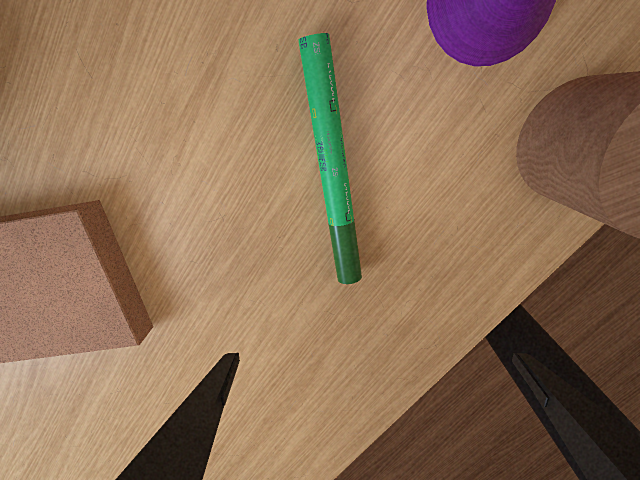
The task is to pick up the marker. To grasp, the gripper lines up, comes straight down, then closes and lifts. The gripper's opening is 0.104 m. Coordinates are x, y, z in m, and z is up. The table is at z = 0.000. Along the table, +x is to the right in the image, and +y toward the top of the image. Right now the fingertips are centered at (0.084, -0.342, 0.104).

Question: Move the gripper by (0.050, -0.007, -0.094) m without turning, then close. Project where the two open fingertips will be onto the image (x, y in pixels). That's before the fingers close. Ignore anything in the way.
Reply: (351, 265) and (514, 264)

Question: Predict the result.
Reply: A finger hits the marker on the way in.
